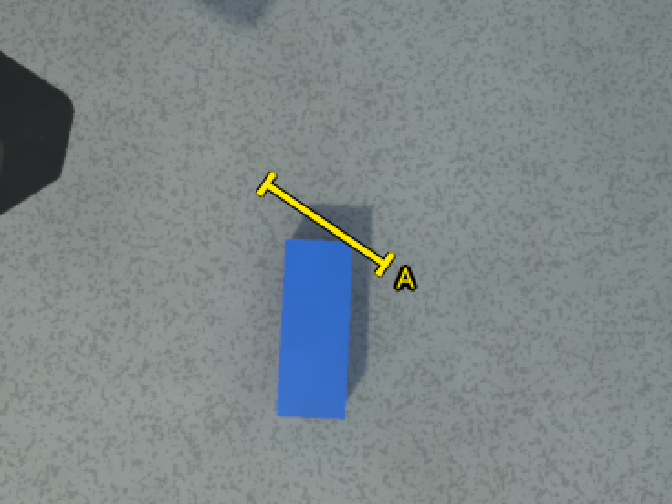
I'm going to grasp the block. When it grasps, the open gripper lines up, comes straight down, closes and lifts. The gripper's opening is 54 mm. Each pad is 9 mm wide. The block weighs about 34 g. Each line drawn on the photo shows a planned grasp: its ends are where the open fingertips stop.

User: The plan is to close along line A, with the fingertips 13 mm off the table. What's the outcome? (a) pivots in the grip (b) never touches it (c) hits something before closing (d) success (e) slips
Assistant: e
